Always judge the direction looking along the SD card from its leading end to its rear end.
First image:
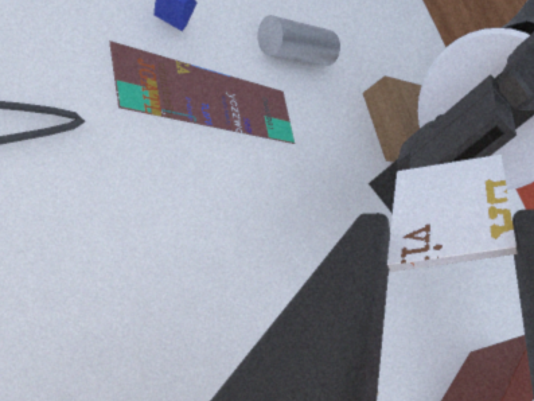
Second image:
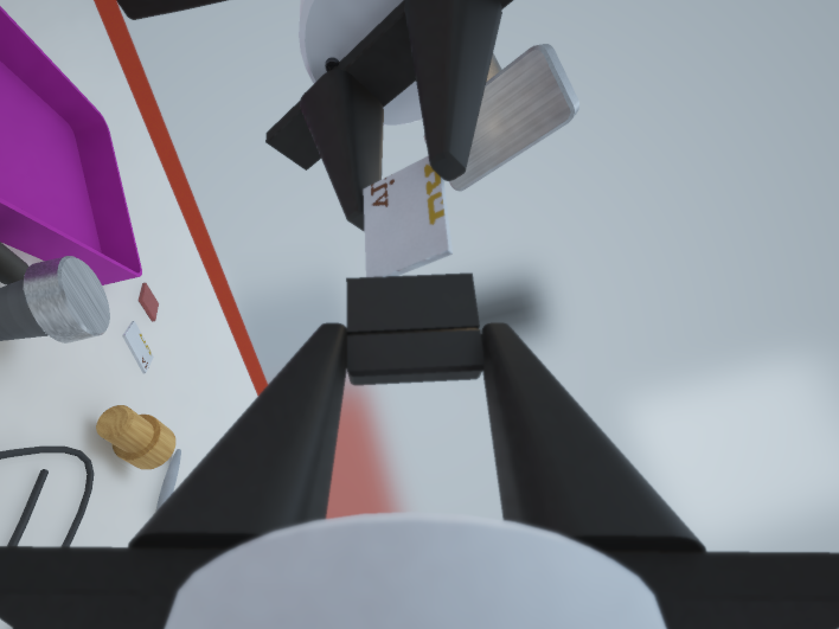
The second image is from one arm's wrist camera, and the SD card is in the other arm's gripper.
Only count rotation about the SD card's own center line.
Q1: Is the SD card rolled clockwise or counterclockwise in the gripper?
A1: clockwise
